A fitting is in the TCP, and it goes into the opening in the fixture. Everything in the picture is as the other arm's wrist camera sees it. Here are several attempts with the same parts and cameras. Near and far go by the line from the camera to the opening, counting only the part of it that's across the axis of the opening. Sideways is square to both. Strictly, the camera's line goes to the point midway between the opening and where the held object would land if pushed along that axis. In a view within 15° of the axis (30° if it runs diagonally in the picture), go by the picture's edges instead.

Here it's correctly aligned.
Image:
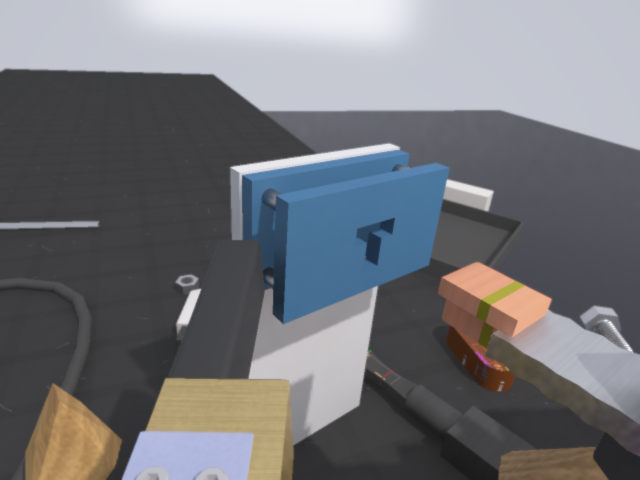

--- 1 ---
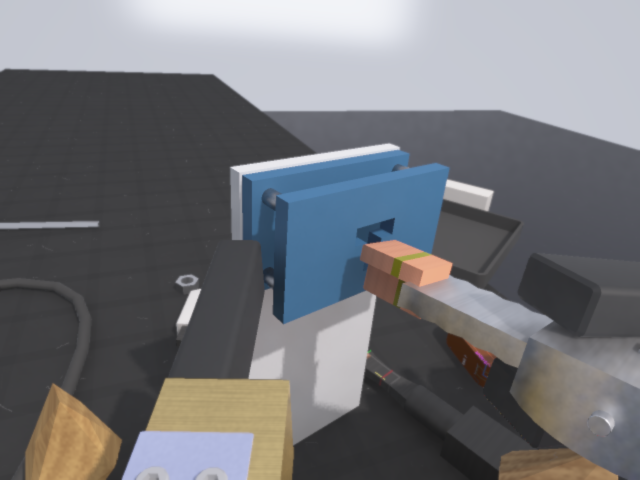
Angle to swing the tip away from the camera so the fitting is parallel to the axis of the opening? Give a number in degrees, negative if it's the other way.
2.6
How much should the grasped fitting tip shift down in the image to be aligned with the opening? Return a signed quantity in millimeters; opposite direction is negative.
-5
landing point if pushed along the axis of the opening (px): [362, 258]

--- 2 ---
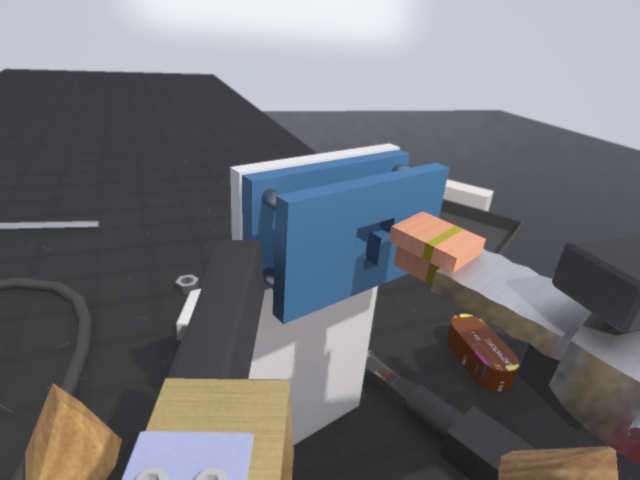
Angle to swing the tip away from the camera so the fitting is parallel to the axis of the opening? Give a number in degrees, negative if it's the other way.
7.2
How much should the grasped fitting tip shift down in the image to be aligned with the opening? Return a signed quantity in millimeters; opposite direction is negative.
6
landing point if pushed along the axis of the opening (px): [380, 229]

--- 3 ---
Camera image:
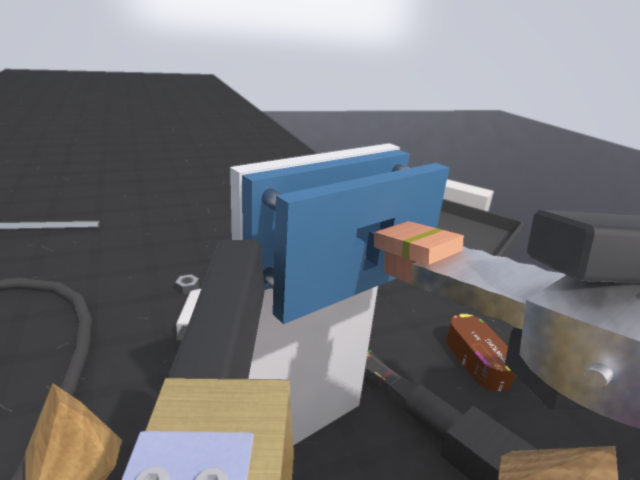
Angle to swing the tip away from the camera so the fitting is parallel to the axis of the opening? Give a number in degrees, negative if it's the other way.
-5.4
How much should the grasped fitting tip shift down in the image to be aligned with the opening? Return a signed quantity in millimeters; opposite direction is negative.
2
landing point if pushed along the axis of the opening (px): [382, 244]

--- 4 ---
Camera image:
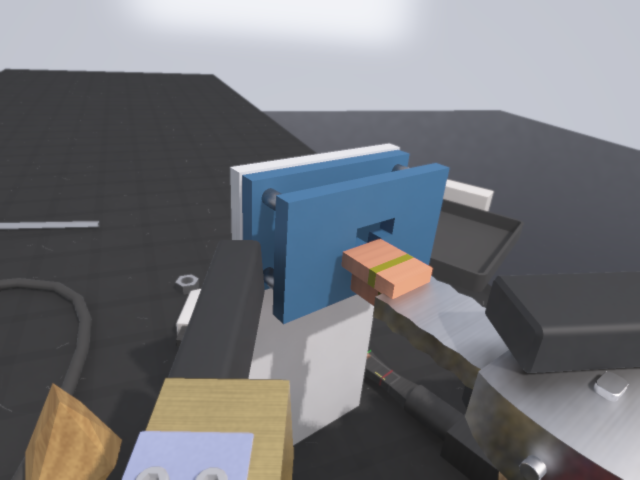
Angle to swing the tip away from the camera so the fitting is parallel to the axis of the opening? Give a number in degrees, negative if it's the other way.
0.0
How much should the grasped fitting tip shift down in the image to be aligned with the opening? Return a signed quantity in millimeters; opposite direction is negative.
-7
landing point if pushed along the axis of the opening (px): [354, 263]

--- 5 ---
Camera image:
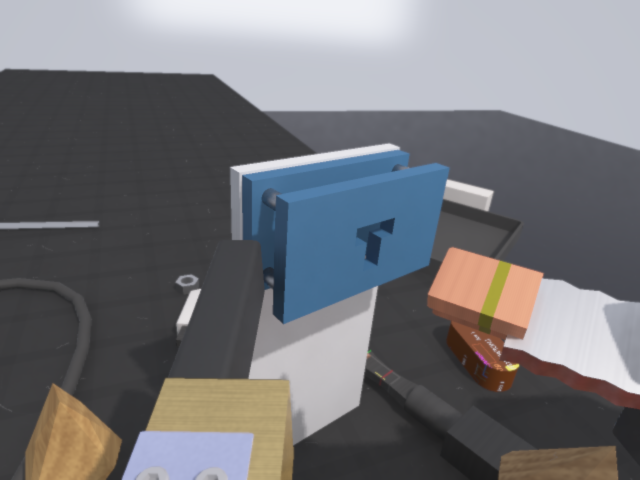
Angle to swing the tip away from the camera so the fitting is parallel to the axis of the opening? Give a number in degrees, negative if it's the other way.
18.0
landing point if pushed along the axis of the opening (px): [349, 236]

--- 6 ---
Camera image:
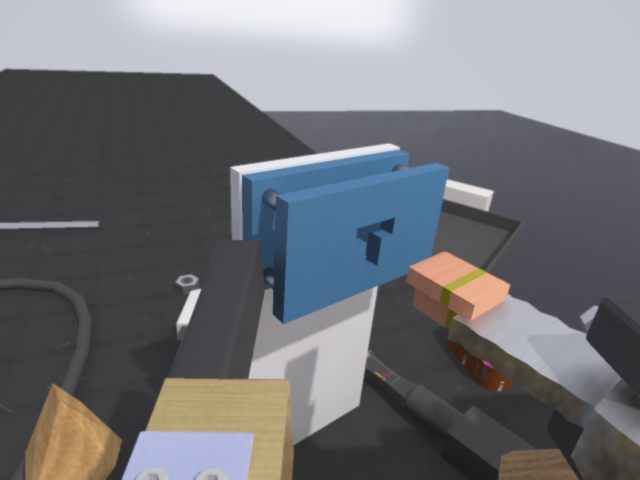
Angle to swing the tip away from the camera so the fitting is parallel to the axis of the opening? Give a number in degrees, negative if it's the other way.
0.0
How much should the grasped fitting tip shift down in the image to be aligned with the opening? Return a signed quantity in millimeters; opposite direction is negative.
-1
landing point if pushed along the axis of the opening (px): [372, 251]

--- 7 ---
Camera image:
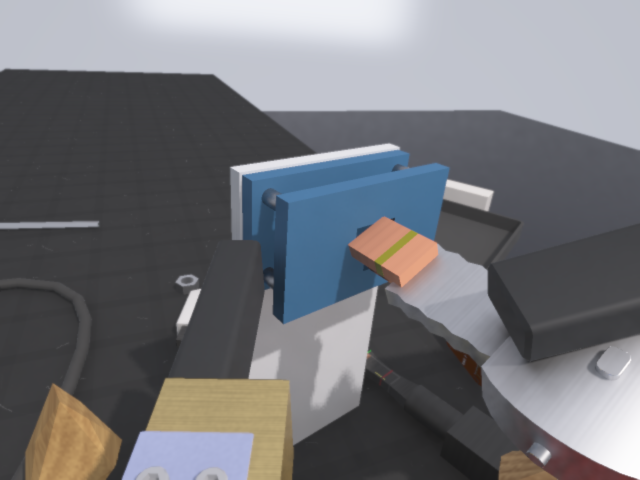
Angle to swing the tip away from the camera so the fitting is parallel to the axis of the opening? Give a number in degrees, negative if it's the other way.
0.0
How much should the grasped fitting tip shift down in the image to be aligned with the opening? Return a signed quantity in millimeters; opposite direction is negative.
-1
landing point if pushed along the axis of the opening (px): [369, 247]
